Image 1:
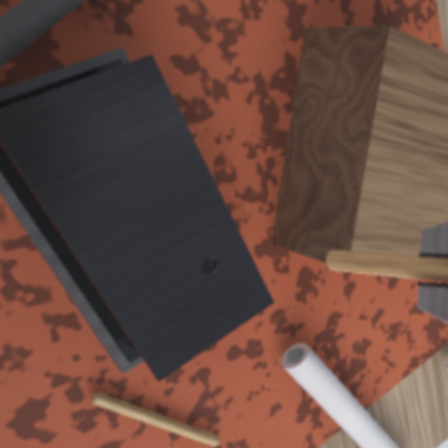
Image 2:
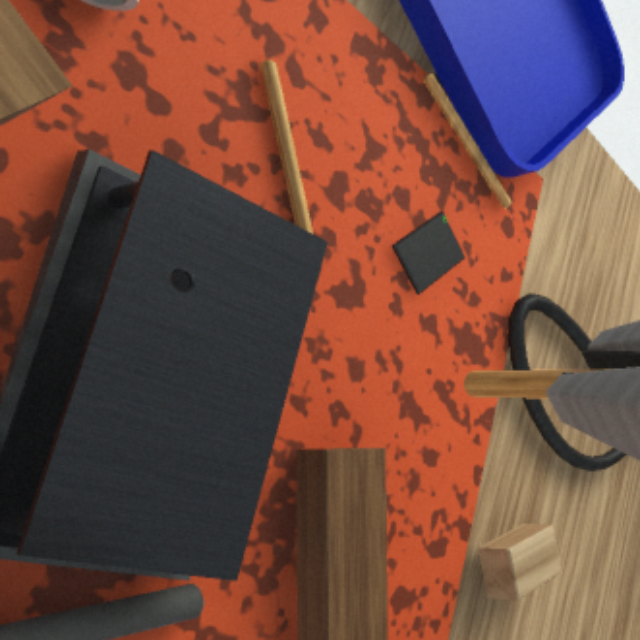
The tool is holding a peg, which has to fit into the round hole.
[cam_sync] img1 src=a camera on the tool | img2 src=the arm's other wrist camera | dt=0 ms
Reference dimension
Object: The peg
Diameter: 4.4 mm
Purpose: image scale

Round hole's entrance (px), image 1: [210, 265]
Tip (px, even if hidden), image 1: [332, 259]
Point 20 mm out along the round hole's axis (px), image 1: [241, 275]
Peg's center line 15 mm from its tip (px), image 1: [382, 264]
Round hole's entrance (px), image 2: [183, 280]
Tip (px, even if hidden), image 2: [472, 383]
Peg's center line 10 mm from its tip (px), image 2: [512, 384]
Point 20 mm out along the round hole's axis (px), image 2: [233, 273]
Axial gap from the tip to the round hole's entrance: 88.9 mm
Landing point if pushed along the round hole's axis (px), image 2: [188, 383]
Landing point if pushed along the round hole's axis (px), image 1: [155, 217]
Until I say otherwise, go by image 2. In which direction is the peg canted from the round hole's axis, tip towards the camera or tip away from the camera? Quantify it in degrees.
6.6° away
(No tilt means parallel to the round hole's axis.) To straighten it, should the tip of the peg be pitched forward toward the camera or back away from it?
The tip should be pitched forward toward the camera.
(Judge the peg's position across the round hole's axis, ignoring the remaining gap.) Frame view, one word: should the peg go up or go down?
up
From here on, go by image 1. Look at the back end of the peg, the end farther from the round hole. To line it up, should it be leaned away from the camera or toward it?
Toward it
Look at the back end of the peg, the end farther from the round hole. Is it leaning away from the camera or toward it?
Away
